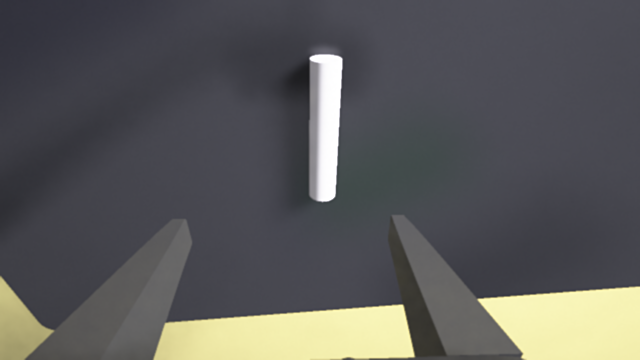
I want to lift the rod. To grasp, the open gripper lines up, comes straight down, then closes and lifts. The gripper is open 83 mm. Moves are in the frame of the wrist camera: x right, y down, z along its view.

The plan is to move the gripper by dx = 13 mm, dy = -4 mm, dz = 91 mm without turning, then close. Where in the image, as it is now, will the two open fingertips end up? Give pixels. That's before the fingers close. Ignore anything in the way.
(259, 205) and (382, 203)

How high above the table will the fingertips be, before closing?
6 mm

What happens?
The fingers miss it, and close on air.
